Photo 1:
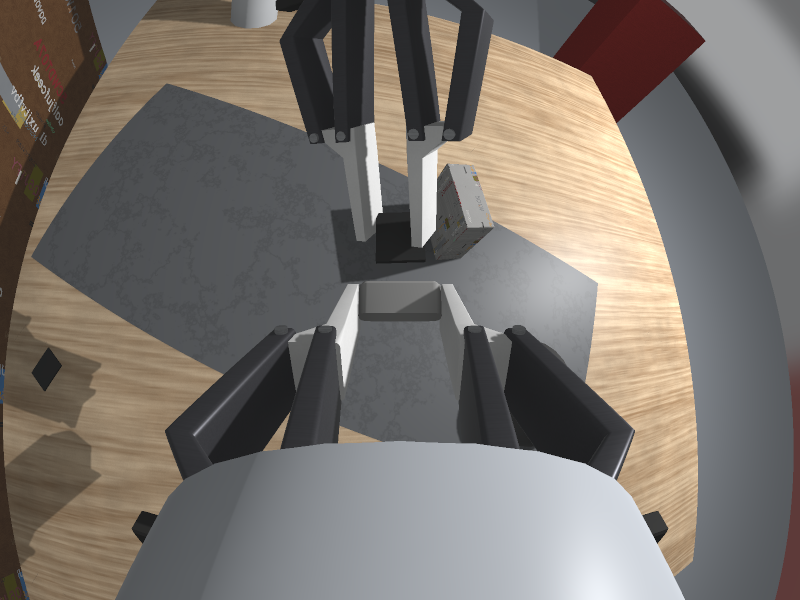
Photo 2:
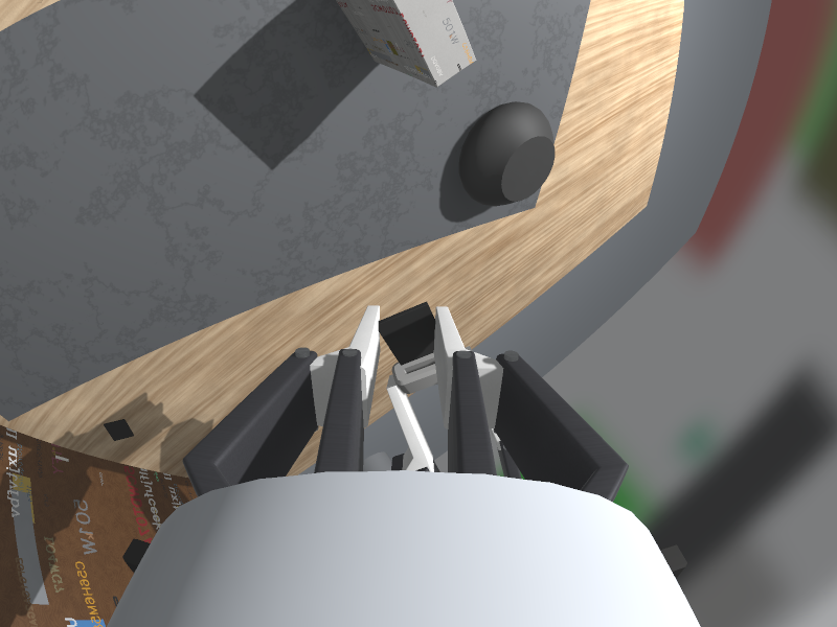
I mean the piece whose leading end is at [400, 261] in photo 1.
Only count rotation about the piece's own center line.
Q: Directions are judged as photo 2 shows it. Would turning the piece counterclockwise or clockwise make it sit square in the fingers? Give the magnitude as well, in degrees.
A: clockwise, 13 degrees

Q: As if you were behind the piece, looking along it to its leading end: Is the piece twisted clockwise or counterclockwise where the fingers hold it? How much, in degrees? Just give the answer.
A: counterclockwise, 13 degrees

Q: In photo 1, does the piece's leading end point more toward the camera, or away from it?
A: toward

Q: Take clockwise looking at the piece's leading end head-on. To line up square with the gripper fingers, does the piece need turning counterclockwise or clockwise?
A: counterclockwise

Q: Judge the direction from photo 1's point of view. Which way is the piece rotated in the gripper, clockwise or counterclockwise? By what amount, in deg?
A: clockwise, 13 degrees
